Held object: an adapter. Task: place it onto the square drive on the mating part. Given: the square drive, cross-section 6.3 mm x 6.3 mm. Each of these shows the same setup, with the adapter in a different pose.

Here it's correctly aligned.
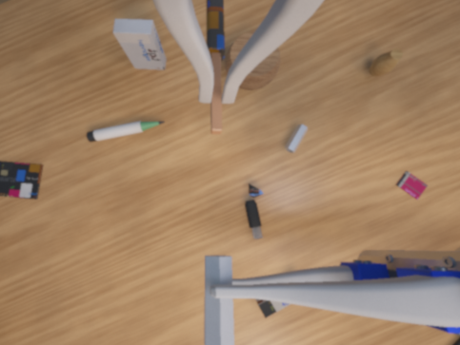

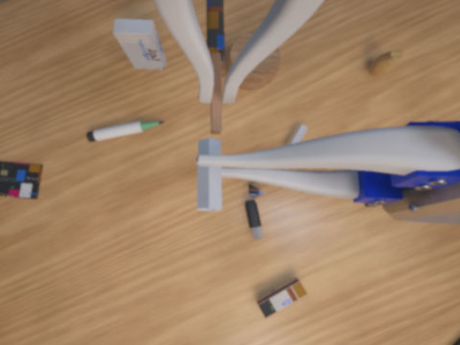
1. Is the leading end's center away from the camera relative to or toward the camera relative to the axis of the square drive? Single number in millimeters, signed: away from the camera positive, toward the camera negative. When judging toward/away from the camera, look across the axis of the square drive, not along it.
-2.0
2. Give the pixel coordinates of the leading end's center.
(209, 142)
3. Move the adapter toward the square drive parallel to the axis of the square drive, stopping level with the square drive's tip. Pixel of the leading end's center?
(209, 131)

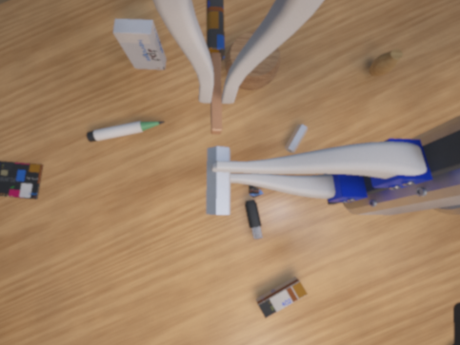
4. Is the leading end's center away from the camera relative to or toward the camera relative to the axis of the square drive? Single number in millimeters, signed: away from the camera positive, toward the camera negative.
3.4
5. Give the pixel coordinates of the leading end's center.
(218, 149)
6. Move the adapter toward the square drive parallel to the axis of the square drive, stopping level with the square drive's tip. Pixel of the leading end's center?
(218, 135)

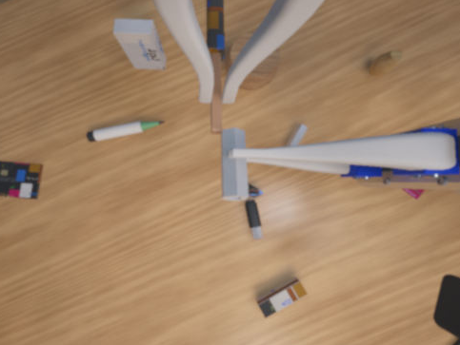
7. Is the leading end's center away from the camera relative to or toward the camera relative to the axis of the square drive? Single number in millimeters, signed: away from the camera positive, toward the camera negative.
-2.1
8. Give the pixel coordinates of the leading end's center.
(232, 133)
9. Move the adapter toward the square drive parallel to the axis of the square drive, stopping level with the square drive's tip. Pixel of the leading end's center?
(232, 130)
